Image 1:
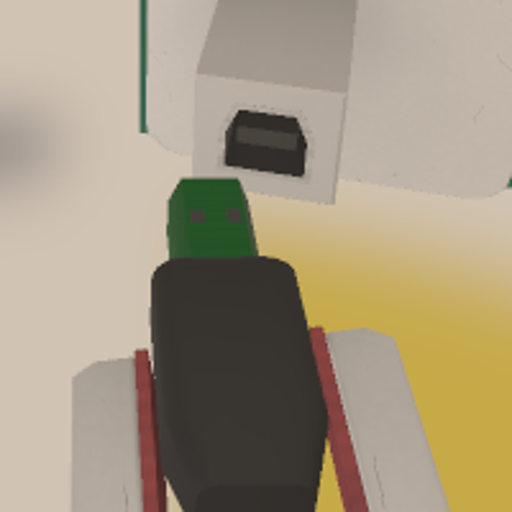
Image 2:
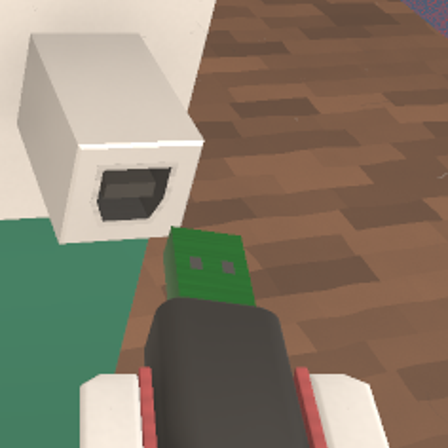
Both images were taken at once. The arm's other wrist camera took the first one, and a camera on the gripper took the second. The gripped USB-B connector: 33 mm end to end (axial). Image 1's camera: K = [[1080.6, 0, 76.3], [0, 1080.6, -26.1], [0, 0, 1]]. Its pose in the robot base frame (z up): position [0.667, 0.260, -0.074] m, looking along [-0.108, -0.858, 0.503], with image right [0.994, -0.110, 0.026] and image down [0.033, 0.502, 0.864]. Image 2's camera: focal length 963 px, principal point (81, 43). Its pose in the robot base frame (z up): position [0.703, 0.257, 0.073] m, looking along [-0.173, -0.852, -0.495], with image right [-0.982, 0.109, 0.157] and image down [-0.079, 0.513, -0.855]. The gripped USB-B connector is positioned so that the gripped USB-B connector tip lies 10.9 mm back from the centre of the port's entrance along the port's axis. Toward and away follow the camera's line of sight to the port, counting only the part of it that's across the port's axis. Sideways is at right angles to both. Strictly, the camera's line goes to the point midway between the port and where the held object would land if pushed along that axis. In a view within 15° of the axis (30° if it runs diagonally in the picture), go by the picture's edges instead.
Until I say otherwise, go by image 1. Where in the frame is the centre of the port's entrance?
(265, 142)
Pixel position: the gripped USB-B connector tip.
(207, 204)
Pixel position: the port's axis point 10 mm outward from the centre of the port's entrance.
(253, 204)
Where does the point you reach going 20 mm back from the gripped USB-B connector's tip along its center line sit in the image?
(232, 365)
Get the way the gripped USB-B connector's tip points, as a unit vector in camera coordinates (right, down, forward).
[0.00, -0.50, 0.87]
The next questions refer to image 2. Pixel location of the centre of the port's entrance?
(131, 194)
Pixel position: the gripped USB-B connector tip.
(198, 253)
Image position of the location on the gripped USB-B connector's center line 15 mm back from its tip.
(214, 357)
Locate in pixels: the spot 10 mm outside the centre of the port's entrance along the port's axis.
(158, 252)
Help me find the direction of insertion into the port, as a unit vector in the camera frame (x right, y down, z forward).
[-0.26, -0.52, 0.81]
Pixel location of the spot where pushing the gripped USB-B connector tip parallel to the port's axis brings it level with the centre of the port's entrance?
(166, 192)
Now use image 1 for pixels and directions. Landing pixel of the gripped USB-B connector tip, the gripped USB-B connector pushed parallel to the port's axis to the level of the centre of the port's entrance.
(223, 137)
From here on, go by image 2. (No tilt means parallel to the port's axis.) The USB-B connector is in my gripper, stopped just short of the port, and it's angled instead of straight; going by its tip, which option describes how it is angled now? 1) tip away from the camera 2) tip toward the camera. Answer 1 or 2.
1
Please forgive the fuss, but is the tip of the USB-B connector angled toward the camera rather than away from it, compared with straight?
No
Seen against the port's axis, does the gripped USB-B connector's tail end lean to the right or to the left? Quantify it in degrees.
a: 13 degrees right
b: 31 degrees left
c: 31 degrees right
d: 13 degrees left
d
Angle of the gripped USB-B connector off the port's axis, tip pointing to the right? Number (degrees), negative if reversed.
13
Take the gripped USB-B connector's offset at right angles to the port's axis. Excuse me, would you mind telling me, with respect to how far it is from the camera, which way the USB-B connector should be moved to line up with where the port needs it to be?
Nearer the camera
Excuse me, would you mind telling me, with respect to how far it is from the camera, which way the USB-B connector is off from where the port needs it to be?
Too far from the camera
